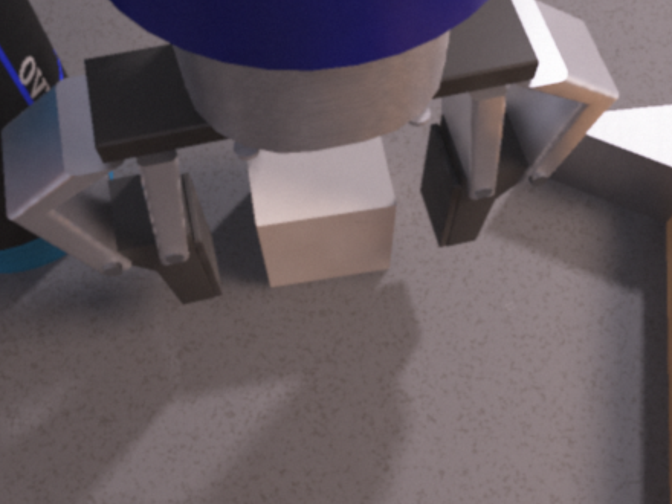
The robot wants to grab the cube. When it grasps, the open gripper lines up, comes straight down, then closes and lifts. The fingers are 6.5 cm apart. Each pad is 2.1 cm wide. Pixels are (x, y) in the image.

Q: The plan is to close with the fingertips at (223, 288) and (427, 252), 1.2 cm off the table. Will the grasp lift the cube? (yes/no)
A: yes
